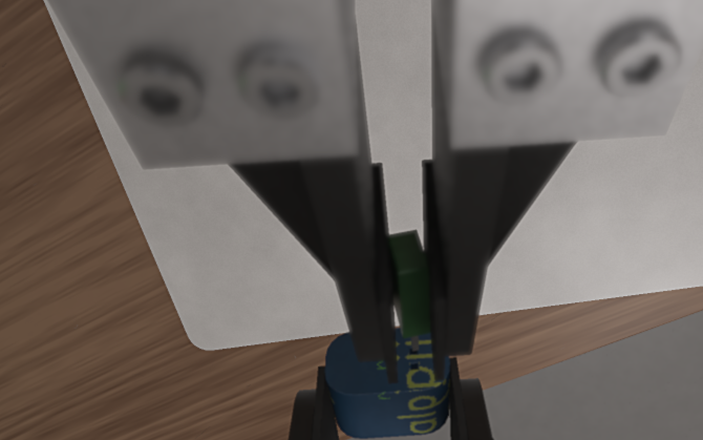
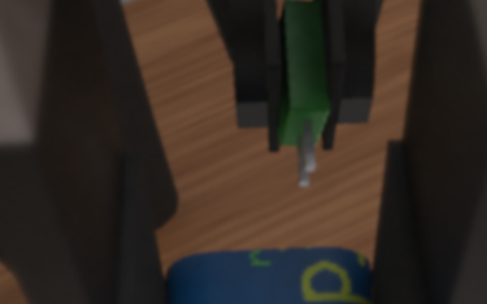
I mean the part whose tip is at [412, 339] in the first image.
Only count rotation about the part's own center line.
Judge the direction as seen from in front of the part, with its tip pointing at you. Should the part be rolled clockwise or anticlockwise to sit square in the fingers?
Anticlockwise
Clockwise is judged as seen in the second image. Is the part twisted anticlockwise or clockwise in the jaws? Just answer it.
Clockwise
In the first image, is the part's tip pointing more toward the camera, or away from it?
Away
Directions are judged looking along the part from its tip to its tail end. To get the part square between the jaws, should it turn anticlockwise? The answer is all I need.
Yes
